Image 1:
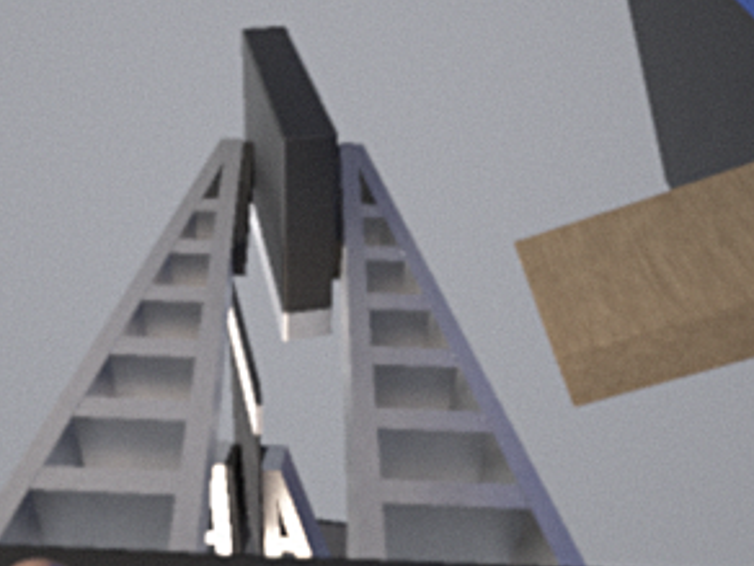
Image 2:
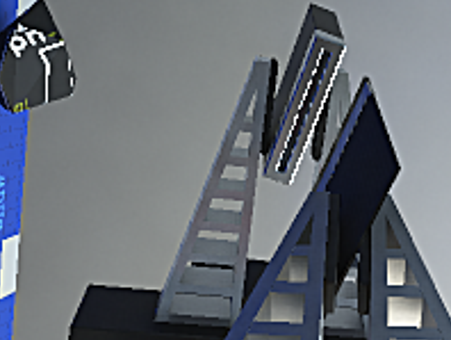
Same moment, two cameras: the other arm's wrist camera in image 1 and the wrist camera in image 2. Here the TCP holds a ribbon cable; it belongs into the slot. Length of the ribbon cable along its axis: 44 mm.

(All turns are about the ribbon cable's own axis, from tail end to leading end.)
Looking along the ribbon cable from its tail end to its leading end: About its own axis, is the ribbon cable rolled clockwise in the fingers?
yes

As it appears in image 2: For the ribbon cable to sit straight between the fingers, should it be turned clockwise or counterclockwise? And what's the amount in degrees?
counterclockwise, 22.2°

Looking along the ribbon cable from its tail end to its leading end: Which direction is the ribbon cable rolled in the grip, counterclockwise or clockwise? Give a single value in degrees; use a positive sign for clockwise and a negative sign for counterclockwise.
22.2

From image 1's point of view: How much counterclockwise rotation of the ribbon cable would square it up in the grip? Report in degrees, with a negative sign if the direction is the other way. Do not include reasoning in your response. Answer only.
-22.2
